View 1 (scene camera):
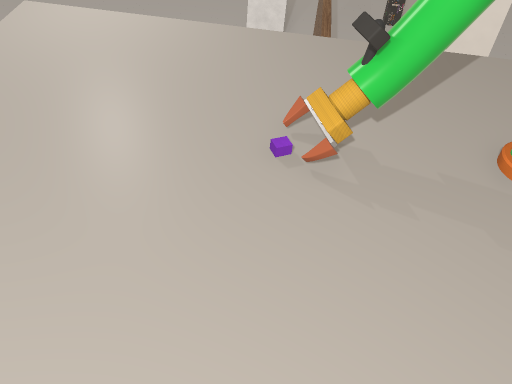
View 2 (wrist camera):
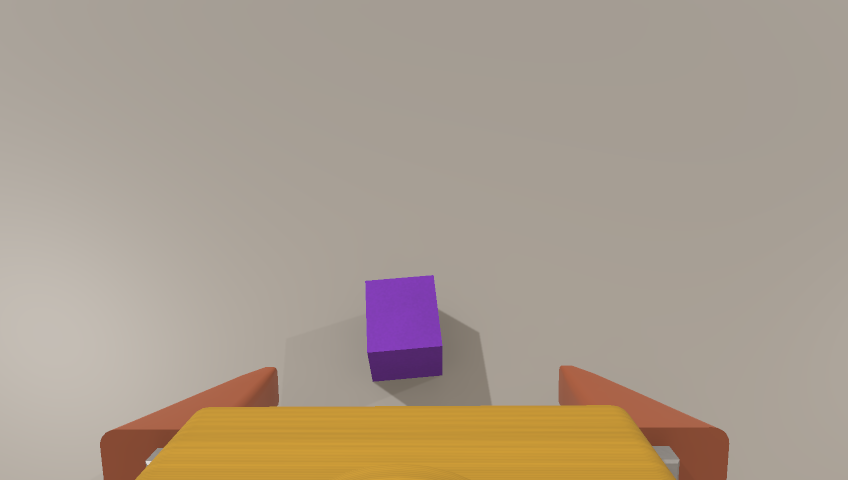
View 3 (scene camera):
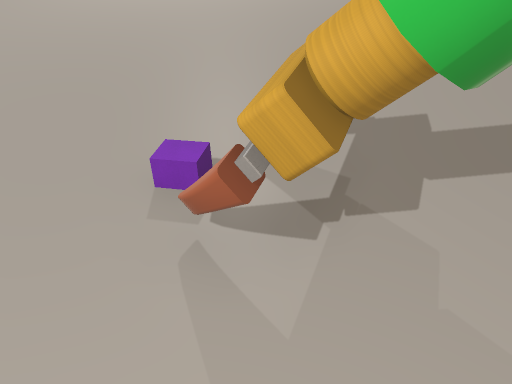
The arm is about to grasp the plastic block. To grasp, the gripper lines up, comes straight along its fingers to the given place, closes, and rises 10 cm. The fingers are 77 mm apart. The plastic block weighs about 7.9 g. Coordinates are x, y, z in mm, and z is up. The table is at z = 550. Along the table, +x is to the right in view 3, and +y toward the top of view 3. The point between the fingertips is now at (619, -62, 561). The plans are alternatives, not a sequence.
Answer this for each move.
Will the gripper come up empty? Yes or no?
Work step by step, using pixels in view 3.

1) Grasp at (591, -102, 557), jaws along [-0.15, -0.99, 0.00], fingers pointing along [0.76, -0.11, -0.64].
Open fingertips: (126, 272) and (179, 171)
Their height above the table: 7 mm
Way in: a finger hits the plastic block at (153, 154).
Answer: Yes

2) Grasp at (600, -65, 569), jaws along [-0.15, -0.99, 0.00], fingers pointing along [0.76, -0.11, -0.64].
Open fingertips: (159, 194) and (200, 118)
Their height above the table: 19 mm
Way in: clear.
The fingers overlap it by 4 mm from their tips.
Width at the pads: 20 mm
Once gripped, the pads press on it about 5° from head-on.
Weight: about 7.9 g
Center of mass: (182, 164)
The pads can hold that.
Answer: No

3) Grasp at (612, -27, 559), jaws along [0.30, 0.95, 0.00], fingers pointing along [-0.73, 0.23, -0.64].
Open fingertips: (185, 166) and (235, 105)
Their height above the table: 9 mm
Way in: a finger hits the plastic block at (199, 157).
Answer: Yes

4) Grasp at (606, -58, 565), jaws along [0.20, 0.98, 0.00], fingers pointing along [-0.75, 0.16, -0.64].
Open fingertips: (171, 191) and (216, 117)
Their height above the table: 15 mm
Way in: clear.
The fingers overlap it by 5 mm from their tips.
Width at the pads: 20 mm
Once gripped, the pads press on it head-on.
Weight: about 7.9 g
Center of mass: (182, 164)
The pads can hold that.
Answer: No

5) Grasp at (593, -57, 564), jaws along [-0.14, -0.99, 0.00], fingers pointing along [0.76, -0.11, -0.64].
Open fingertips: (148, 194) and (189, 120)
Their height above the table: 14 mm
Way in: clear.
The fingers overlap it by 8 mm from their tips.
Width at the pads: 21 mm
Once gripped, the pads press on it head-on.
Weight: about 7.9 g
Center of mass: (182, 164)
The pads can hold that.
Answer: No
